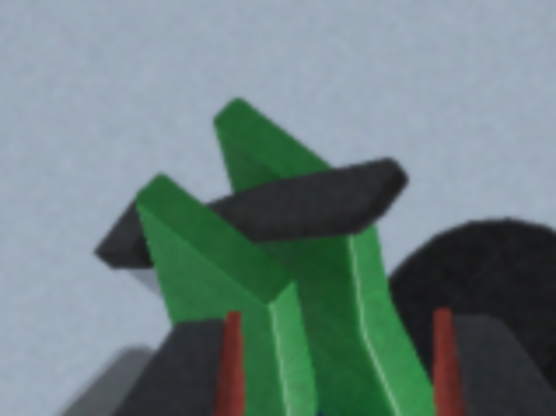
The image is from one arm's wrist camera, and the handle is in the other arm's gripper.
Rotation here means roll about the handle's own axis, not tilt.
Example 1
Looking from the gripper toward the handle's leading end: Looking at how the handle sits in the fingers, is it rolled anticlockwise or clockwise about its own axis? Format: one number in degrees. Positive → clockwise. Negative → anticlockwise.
8
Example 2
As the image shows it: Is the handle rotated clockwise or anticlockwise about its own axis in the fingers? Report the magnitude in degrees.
8 degrees anticlockwise
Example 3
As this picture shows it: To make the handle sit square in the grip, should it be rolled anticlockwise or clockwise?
Clockwise
